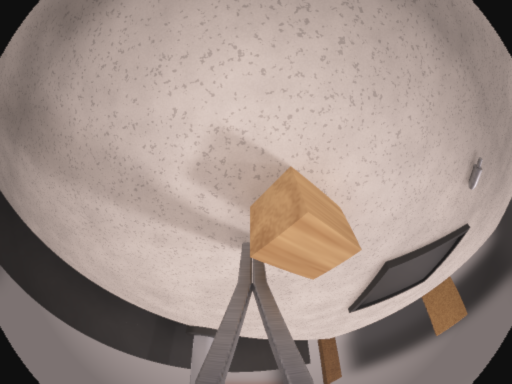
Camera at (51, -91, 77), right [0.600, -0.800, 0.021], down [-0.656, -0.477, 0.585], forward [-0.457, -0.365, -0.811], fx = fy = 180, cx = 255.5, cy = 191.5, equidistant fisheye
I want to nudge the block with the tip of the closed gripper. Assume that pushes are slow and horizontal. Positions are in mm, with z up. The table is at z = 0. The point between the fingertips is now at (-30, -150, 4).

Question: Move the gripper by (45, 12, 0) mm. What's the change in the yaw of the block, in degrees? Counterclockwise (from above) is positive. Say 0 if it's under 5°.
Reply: -47
